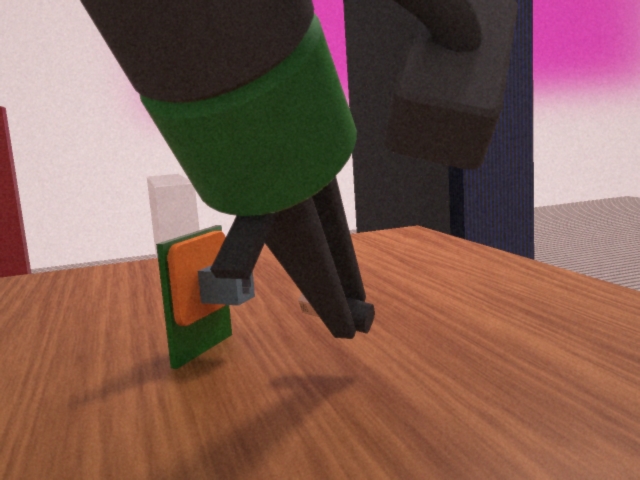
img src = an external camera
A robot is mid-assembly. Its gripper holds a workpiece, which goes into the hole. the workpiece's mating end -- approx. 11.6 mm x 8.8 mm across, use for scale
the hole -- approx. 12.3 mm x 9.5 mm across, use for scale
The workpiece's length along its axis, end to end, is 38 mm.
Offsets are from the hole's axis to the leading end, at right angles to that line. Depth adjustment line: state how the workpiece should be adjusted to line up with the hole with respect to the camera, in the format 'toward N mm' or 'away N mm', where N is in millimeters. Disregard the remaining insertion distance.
away 3.9 mm
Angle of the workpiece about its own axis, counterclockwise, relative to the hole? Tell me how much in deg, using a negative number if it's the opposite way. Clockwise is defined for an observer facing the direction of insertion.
+38
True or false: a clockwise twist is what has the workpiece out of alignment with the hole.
False
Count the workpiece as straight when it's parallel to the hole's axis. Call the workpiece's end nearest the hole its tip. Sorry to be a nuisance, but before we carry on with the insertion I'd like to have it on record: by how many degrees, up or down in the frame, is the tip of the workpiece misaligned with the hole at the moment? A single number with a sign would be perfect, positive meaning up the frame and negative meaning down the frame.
+10°
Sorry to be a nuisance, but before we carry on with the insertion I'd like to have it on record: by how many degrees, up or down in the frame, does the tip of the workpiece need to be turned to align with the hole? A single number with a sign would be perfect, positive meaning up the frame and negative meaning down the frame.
-10°
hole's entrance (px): (245, 284)
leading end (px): (302, 301)
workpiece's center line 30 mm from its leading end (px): (355, 315)
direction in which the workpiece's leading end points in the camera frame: [-0.91, -0.20, 0.36]
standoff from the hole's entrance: 37.5 mm
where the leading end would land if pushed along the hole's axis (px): (241, 297)
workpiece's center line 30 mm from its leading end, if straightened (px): (355, 304)
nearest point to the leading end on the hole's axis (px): (306, 287)
